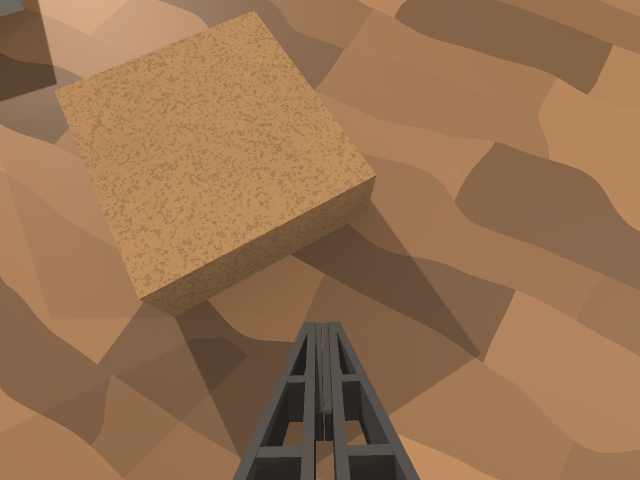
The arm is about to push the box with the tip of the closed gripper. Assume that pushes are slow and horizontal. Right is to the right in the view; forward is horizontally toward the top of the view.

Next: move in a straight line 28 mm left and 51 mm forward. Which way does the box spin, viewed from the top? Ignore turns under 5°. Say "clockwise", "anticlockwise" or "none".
none
